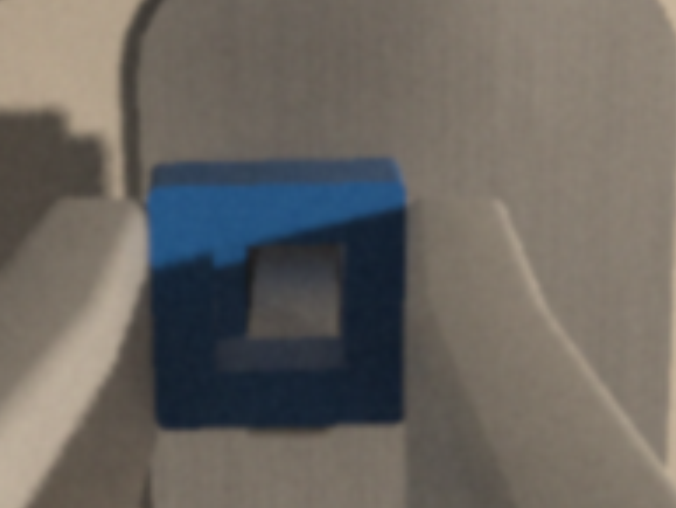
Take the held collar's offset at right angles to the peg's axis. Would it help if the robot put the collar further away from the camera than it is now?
Yes

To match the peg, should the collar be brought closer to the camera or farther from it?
Farther

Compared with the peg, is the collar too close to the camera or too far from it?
Too close

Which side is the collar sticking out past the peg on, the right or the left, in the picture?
left

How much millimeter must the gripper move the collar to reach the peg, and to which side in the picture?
1.8 mm to the right
